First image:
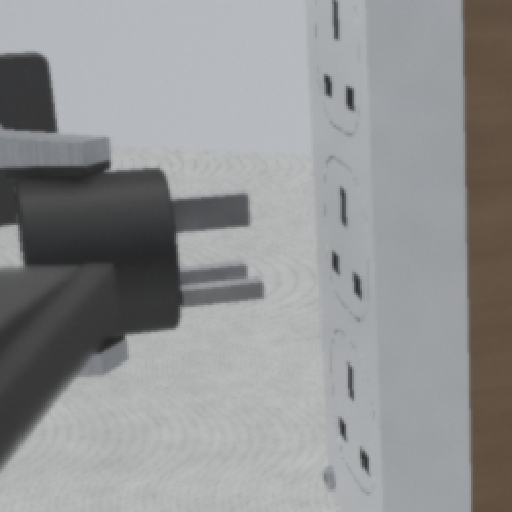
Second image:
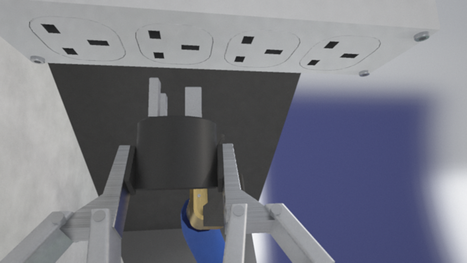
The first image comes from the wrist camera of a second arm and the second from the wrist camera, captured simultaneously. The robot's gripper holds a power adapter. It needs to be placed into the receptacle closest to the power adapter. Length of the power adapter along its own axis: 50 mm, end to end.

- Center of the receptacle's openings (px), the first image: [344, 237]
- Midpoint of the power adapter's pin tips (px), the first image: [251, 239]
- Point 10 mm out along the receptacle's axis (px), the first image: [304, 241]
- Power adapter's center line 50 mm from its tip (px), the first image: [23, 262]
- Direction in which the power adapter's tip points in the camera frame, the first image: [0.91, -0.10, 0.41]
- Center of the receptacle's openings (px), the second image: [175, 46]
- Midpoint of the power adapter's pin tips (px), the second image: [178, 87]
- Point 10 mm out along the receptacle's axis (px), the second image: [175, 64]
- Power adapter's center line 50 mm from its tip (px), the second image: [177, 188]
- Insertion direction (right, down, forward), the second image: [-0.03, -0.98, 0.19]
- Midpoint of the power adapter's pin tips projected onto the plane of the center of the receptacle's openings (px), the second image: [178, 46]
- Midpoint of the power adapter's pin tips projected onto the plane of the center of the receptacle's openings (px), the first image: [344, 230]
